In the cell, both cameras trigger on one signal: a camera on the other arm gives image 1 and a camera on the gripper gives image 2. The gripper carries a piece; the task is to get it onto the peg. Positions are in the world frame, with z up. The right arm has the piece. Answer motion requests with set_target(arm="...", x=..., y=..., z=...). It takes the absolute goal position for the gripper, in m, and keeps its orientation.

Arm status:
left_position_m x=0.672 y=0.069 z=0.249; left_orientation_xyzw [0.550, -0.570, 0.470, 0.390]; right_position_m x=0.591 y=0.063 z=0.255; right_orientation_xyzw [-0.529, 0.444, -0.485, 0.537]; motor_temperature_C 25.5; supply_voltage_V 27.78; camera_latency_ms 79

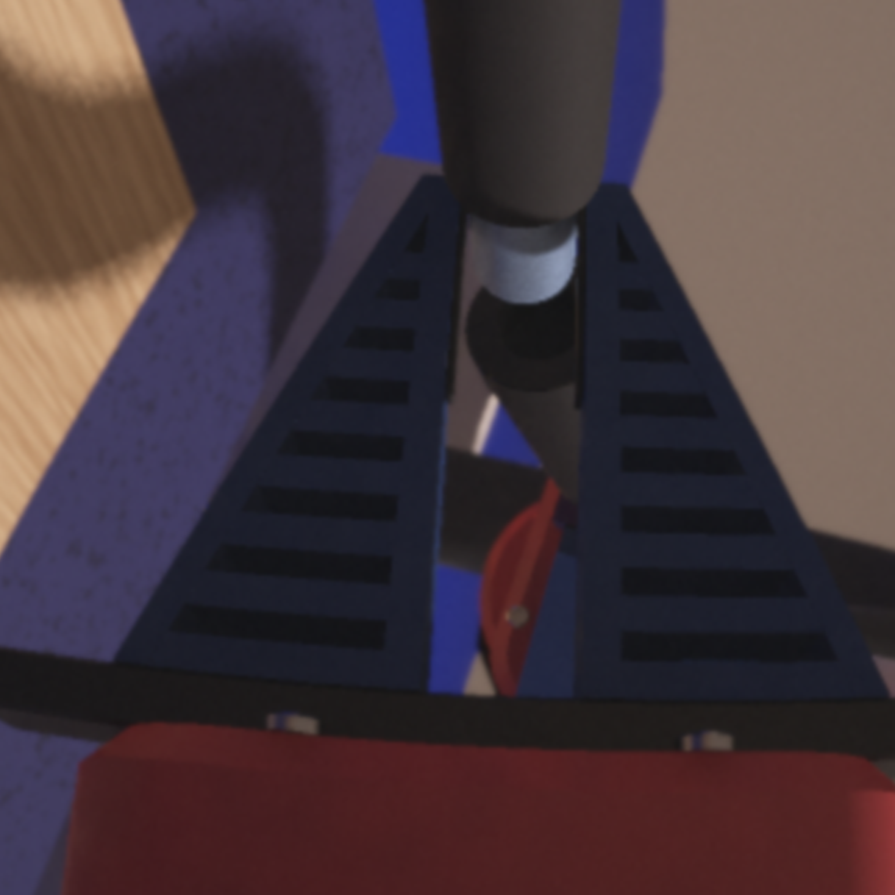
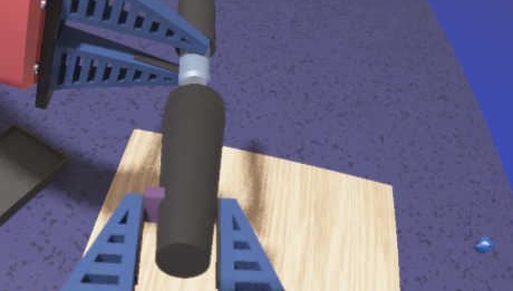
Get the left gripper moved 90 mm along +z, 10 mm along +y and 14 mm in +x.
set_target(arm="left", x=0.686, y=0.079, z=0.339)
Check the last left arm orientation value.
[0.550, -0.570, 0.470, 0.390]
